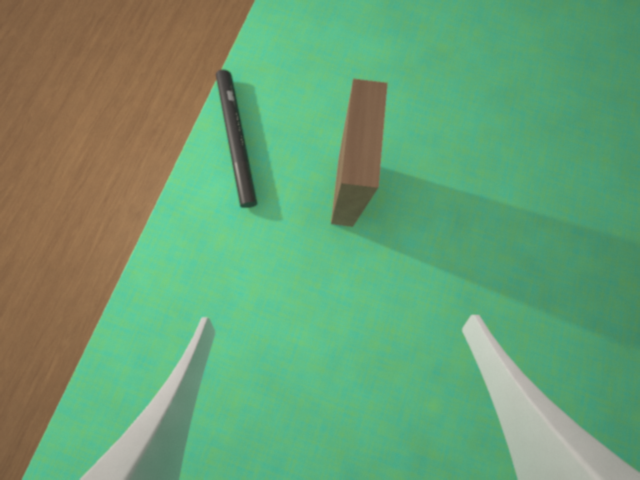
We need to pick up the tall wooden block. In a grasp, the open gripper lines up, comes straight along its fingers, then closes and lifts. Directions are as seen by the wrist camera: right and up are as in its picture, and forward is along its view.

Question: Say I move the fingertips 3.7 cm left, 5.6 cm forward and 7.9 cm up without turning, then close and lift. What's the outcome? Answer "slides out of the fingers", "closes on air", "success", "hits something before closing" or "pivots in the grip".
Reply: hits something before closing

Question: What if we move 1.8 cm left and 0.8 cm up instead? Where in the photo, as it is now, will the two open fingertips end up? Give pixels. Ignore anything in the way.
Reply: [168, 304] and [423, 301]

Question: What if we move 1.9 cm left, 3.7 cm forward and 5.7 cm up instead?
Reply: [205, 198] and [393, 197]

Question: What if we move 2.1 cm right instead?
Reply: [265, 324] and [518, 321]

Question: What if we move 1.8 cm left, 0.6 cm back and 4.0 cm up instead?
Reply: [159, 224] and [429, 223]

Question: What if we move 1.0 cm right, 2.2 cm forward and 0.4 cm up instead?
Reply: [252, 301] and [462, 299]

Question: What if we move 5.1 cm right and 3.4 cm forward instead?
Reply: [335, 303] and [525, 301]

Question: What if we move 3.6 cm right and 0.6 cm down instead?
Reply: [301, 338] and [554, 335]

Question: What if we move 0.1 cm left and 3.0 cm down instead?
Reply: [209, 399] and [464, 395]
